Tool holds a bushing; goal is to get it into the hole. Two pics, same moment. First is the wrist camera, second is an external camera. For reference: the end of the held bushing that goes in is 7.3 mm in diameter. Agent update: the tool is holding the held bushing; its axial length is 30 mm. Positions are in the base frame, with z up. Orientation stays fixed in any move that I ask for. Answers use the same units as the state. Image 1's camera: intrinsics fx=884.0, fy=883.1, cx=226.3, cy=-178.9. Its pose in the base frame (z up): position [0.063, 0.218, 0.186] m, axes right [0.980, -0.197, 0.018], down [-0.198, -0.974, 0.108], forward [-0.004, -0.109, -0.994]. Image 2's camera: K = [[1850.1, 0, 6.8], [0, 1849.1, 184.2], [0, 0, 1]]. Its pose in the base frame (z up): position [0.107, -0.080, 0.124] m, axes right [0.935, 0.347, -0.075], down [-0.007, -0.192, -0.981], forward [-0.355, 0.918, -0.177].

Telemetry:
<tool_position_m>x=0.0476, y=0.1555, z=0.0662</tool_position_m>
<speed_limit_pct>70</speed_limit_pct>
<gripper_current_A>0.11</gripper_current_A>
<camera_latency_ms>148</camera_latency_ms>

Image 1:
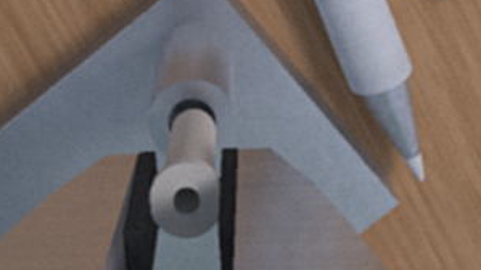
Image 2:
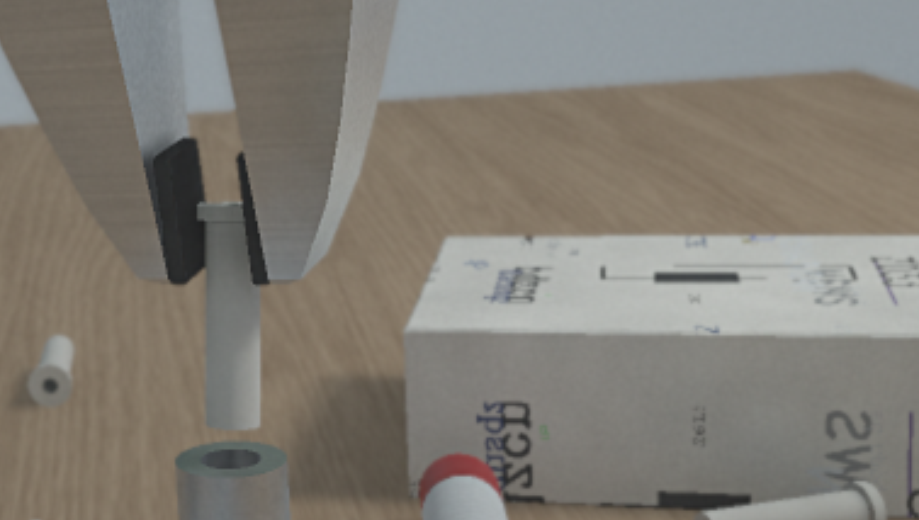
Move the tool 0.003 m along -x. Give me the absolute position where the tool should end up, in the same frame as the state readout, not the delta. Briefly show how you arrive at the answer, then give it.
Now at x=0.0476, y=0.1555, z=0.0662
Move by x=-0.0030, y=0.0000, z=0.0000
x: 0.0476 - 0.0030 = 0.0446
y: 0.1555 + 0.0000 = 0.1555
z: 0.0662 + 0.0000 = 0.0662
Answer: x=0.0446, y=0.1555, z=0.0662
